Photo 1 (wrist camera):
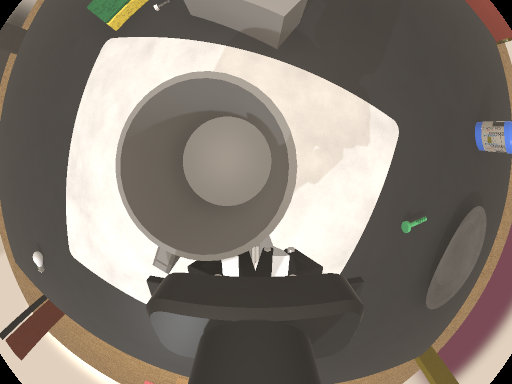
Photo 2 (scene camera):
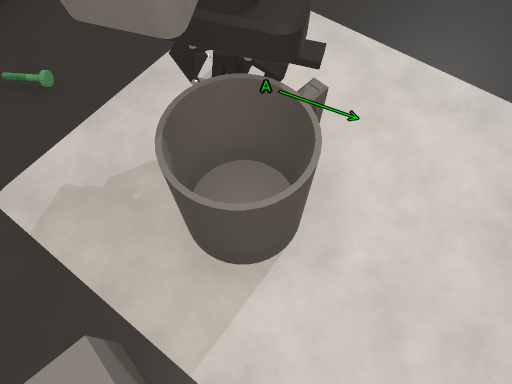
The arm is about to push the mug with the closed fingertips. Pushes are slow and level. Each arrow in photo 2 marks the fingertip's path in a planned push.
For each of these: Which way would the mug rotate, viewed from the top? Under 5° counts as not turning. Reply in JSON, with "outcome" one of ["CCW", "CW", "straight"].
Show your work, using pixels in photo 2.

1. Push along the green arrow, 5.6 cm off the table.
Center of mass: (248, 177)
Path: (279, 91) to (357, 118)
Looking along the push, its line passes 6.3 cm left of the center of mass.
Pushing on the left turns it clockwise.
Answer: {"outcome": "CW"}
